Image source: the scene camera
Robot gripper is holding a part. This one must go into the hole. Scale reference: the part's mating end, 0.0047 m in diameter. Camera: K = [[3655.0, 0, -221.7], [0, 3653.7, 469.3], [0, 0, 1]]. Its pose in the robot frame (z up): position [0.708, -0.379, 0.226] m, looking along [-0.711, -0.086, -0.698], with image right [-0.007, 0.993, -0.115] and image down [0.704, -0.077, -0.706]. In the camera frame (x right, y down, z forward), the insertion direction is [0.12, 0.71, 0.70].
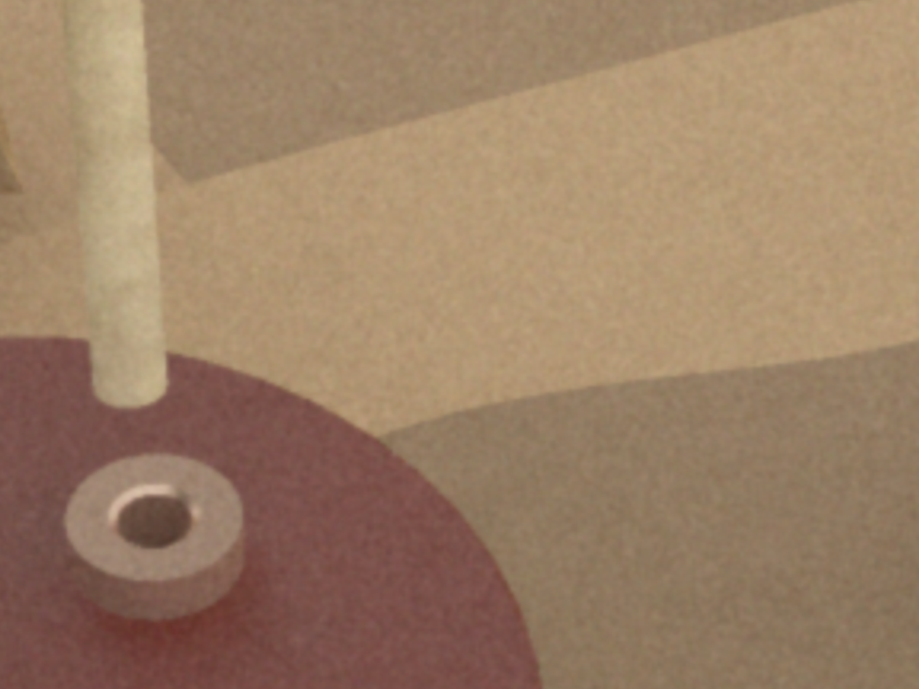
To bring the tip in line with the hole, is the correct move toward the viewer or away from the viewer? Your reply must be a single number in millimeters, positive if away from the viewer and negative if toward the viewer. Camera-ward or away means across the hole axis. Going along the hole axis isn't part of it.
3.0
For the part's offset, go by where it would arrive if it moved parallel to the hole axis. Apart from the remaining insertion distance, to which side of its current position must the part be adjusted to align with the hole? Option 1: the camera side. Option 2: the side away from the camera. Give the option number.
2
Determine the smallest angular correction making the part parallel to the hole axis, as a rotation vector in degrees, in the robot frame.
[0, 9, 0]
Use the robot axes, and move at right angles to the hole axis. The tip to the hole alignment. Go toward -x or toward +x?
-x
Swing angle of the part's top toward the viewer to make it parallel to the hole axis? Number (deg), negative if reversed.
9
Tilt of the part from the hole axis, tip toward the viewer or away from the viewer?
Toward
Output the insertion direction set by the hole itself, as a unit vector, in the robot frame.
[0.00, 0.00, -1.00]
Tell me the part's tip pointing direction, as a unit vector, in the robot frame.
[0.15, 0.00, -0.99]
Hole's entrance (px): (153, 516)
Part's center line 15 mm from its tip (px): (115, 188)
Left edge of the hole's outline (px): (115, 519)
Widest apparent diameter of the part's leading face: 73 px
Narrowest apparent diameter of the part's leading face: 42 px
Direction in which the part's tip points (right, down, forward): [0.12, 0.80, 0.58]
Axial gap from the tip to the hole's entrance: 15.2 mm
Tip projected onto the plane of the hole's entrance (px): (141, 549)
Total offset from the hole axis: 3.2 mm
